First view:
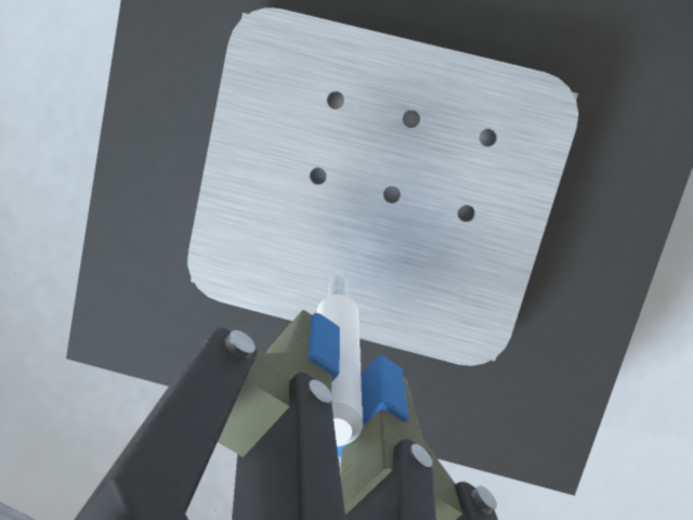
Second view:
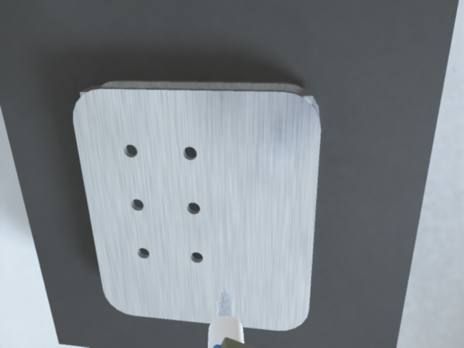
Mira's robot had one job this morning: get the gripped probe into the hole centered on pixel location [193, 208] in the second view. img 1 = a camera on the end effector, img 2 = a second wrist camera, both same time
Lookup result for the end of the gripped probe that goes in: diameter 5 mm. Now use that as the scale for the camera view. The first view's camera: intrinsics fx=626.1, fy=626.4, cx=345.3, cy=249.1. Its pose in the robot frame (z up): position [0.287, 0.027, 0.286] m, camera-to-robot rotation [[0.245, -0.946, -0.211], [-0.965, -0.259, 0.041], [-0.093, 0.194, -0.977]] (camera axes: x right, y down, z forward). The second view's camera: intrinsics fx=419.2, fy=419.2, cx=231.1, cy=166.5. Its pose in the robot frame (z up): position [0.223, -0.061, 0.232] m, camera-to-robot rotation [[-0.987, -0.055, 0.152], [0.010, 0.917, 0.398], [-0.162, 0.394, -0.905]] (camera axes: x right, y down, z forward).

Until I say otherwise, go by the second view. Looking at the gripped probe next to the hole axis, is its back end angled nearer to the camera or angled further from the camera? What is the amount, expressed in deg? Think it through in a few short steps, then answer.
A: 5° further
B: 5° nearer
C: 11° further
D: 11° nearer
Leading end at (224, 289)
20 mm back along its center line: (225, 325)
If it were straight, that would be at (212, 333)
The difference has a component of 9.9 px nearer to the camera
At about 2.51 px/mm, that's 9.9 / 2.51 = 3.9 mm
Its back end leans asin(3.9 / 20) = 11° that way, so its leading end points further from the camera
Answer: D
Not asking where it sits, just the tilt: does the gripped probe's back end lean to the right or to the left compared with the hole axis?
right
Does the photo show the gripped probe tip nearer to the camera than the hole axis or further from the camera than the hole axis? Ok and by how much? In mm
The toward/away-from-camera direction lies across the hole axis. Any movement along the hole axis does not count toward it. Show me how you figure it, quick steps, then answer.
Leading end at (224, 289), hole at (193, 208)
Gap along the axis ≈ 38.3 mm
Pushed straight in, it lands at (240, 229)
Its miss has a component of 3.3 px further from the camera
Scale that way ≈ 2.0 px/mm
Offset = 3.3 / 2.0 = 1.6 mm
Answer: 1.6 mm further
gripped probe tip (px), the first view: (338, 272)
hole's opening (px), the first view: (391, 194)
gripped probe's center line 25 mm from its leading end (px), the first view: (337, 318)
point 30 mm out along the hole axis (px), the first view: (389, 206)
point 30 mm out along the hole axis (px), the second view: (173, 248)
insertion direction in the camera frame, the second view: [0.16, -0.39, 0.90]
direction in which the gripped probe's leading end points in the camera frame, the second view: [-0.03, -0.26, 0.96]
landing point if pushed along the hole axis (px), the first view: (350, 246)
